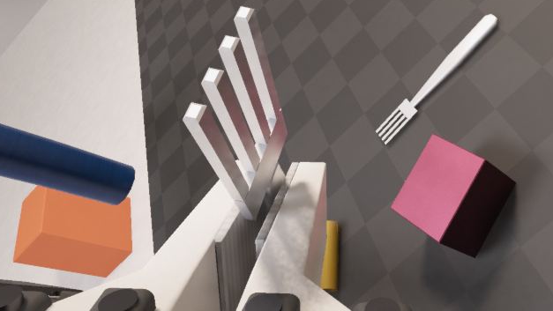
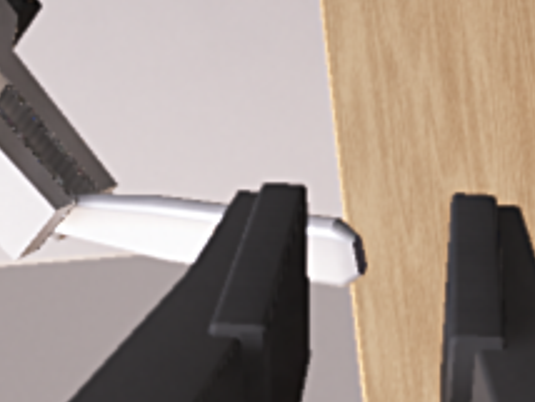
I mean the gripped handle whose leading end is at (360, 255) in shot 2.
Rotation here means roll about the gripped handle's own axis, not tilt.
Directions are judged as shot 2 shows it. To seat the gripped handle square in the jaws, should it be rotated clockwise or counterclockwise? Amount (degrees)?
clockwise, 10.7°
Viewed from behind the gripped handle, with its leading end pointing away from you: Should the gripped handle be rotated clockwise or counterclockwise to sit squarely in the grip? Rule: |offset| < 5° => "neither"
counterclockwise
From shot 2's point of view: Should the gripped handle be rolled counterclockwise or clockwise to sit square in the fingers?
clockwise
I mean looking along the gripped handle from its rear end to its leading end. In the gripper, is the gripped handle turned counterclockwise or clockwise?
clockwise
